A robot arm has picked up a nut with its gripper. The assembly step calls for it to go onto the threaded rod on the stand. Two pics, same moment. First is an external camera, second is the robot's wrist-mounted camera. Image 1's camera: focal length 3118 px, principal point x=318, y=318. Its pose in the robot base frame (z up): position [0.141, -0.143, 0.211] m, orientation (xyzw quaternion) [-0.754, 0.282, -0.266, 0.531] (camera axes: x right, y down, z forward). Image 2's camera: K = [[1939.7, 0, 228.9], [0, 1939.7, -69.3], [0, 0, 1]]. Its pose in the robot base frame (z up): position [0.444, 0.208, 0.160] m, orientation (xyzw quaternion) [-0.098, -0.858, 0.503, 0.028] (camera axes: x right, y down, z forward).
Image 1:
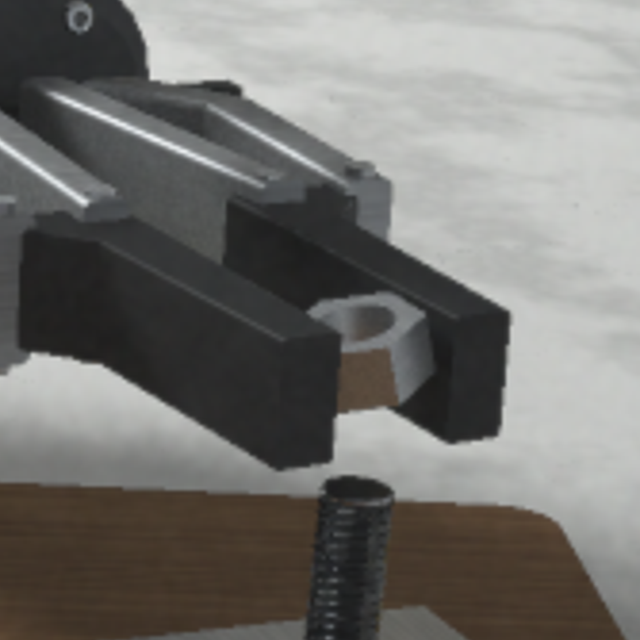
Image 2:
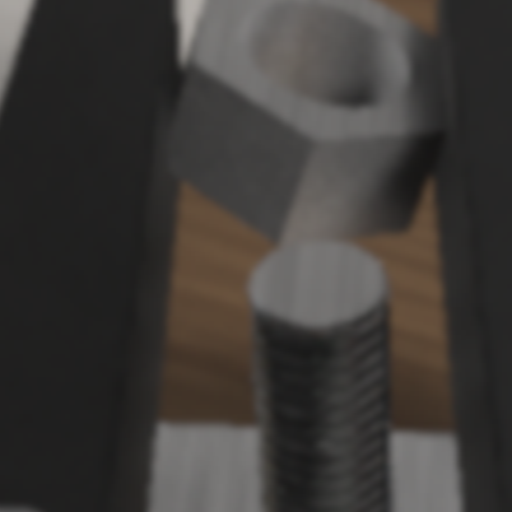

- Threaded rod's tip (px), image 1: x=357, y=488
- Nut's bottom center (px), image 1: x=364, y=383
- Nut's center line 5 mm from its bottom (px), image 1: x=358, y=348
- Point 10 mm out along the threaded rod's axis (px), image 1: x=366, y=414
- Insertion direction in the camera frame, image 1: [-0.10, 0.95, 0.30]
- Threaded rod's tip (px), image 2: x=318, y=281
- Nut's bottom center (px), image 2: x=289, y=158
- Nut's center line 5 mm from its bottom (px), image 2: x=310, y=97
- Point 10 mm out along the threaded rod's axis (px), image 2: x=314, y=163
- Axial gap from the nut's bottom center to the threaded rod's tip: 13.0 mm
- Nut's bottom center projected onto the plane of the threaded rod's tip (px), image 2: x=296, y=314
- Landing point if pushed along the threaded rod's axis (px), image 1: x=353, y=477

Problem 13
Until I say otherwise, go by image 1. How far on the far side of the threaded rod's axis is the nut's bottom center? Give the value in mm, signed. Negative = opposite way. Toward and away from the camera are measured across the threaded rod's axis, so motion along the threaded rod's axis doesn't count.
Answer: +3.7

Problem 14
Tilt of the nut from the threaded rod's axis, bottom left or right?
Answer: Right

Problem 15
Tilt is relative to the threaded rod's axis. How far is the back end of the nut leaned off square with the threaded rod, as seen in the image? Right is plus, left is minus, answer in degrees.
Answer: -15°

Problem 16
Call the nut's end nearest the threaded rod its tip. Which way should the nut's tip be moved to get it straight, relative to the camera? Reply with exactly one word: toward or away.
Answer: toward

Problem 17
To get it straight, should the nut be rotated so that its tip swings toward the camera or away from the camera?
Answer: Toward the camera
